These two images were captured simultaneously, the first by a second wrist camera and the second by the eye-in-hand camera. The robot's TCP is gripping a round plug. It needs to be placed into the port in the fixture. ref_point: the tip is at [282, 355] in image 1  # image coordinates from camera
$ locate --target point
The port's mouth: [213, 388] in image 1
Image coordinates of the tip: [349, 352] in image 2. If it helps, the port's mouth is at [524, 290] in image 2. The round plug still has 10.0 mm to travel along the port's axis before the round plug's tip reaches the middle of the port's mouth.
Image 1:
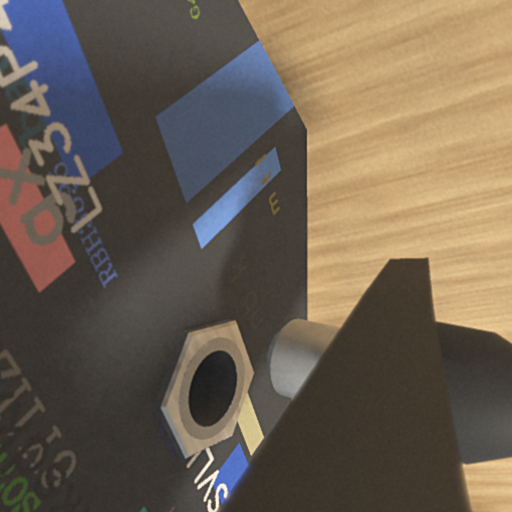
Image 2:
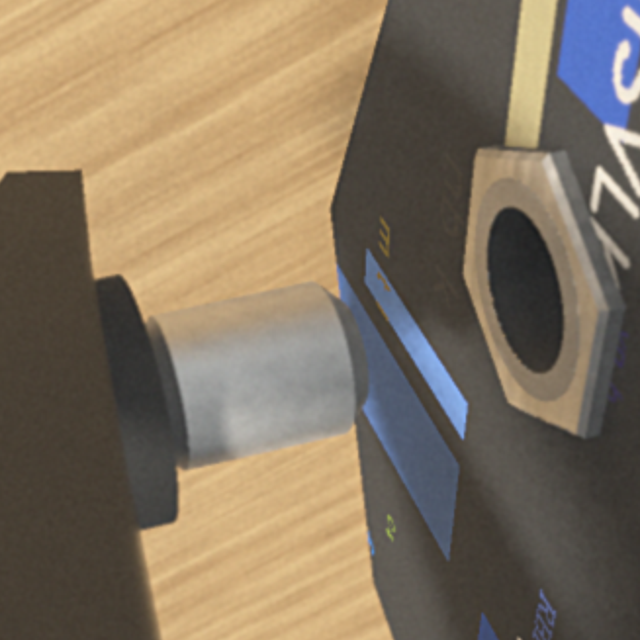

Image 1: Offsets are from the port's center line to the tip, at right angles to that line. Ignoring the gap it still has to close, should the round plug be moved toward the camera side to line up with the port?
No

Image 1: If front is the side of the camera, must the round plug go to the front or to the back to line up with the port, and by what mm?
To the back, 2 mm.

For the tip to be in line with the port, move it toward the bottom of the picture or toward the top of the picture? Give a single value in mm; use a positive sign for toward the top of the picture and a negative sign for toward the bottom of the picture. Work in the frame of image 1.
-6

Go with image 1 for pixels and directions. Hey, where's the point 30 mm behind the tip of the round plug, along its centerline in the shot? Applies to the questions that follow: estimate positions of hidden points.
[498, 402]

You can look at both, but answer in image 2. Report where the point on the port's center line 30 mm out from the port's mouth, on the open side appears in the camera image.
[58, 393]

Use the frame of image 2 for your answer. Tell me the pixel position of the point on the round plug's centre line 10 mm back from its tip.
[203, 385]

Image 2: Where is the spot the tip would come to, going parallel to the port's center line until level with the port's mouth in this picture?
[490, 321]

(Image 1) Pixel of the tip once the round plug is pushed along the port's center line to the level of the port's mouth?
[217, 341]
